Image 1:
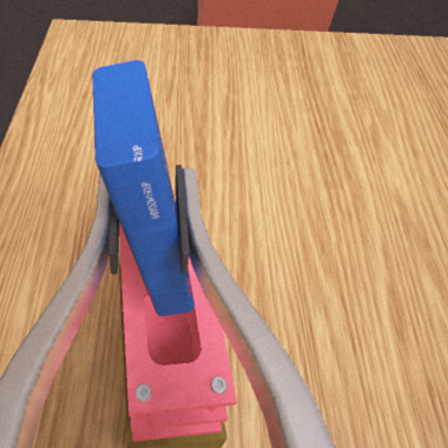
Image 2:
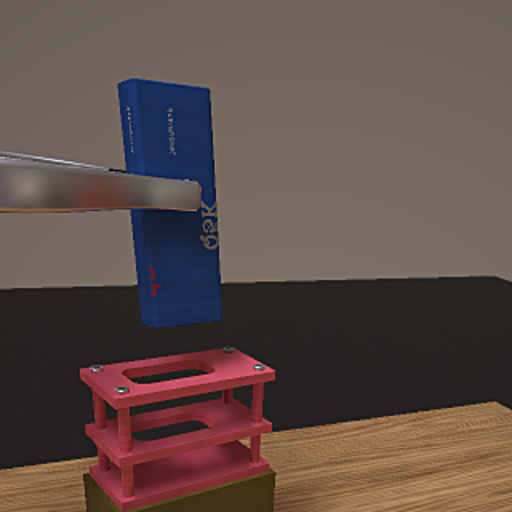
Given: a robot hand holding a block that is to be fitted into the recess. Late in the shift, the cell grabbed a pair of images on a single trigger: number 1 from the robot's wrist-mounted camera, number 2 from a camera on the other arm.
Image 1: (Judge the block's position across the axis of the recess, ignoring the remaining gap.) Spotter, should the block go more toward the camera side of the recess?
Yes
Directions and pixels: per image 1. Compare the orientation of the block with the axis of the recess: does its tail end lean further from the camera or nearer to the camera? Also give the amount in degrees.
1° nearer
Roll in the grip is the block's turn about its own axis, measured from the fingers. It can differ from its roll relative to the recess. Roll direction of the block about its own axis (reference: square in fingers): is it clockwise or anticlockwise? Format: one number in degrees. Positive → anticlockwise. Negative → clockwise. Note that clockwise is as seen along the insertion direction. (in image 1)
6
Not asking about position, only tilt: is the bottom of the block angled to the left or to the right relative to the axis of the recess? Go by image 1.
right
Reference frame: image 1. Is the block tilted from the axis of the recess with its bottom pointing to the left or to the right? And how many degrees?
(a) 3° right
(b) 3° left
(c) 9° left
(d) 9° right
d
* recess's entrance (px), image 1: (169, 309)
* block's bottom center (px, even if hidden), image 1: (169, 269)
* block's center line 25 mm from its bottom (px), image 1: (159, 236)
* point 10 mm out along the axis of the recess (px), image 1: (170, 299)
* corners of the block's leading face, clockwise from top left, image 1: (147, 233), (180, 227), (194, 310), (157, 316)
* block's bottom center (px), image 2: (183, 322)
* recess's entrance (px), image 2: (169, 371)
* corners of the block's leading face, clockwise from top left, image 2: (141, 324), (208, 317), (223, 320), (155, 328)
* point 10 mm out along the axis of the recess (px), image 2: (169, 349)
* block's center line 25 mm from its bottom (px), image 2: (178, 262)
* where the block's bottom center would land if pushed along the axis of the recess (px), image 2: (183, 369)
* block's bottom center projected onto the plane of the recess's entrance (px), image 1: (167, 292)
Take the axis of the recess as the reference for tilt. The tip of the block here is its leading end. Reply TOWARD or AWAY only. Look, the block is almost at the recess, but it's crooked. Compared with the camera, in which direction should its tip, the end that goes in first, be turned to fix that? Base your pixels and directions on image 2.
AWAY
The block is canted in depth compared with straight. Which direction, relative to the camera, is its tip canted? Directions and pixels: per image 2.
Toward the camera
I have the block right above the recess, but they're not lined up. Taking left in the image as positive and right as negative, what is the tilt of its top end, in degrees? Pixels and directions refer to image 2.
4°
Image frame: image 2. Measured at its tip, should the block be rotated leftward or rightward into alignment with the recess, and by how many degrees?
Leftward, 4°
